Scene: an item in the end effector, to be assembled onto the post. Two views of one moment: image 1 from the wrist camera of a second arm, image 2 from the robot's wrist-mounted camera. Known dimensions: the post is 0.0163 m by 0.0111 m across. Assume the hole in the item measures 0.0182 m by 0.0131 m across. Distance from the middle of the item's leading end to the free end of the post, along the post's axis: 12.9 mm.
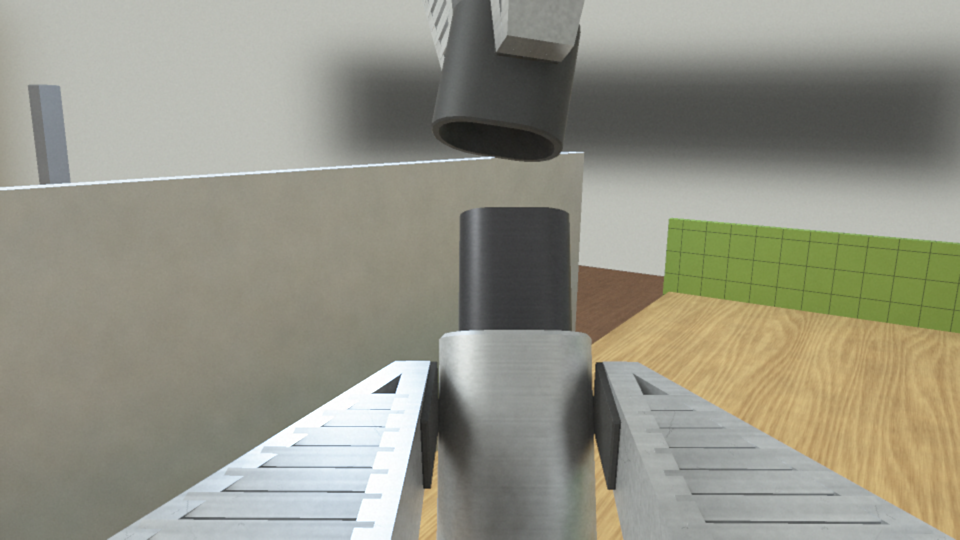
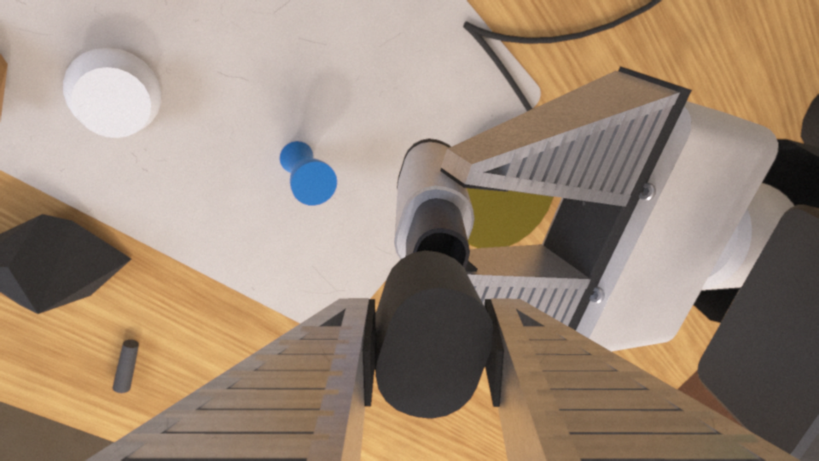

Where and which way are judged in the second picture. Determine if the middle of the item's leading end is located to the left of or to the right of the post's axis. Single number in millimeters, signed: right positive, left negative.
-3.3
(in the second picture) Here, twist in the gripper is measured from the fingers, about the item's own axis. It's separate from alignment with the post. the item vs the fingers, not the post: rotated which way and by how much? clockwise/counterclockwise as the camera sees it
clockwise, 17°
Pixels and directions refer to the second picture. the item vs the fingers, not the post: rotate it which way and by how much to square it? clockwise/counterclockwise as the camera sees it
counterclockwise, 17°
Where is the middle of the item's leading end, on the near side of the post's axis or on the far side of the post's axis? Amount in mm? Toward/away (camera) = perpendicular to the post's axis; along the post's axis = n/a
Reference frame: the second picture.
1.6 mm to the far side
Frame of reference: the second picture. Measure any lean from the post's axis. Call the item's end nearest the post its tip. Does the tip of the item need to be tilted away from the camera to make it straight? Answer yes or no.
no
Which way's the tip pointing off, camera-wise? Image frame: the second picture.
Away from the camera.
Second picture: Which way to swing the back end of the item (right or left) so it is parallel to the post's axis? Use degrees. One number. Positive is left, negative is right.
4
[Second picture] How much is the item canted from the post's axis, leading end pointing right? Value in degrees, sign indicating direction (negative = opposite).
-4
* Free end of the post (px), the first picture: [514, 217]
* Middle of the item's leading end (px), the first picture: [496, 141]
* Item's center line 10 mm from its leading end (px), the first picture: [506, 82]
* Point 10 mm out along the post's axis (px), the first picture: [513, 153]
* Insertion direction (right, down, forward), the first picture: [0.00, 0.98, -0.19]
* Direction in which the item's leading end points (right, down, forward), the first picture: [-0.17, 0.97, -0.17]
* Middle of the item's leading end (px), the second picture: [422, 306]
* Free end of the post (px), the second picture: [437, 265]
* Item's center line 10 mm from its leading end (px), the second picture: [428, 328]
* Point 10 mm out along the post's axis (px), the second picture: [439, 289]
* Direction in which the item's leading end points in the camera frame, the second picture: [-0.07, -0.24, 0.97]
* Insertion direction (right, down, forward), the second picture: [0.00, -0.38, 0.92]
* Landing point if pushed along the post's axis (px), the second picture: [421, 273]
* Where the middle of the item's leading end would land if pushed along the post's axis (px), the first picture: [496, 221]
